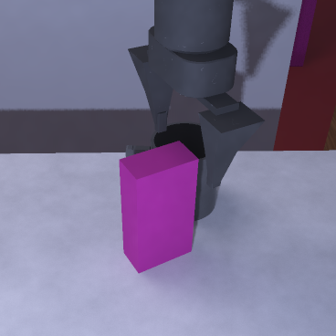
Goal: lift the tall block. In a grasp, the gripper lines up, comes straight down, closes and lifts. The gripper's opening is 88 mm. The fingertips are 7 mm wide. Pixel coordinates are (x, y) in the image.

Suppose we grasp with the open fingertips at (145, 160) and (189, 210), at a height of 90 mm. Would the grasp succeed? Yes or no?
Yes
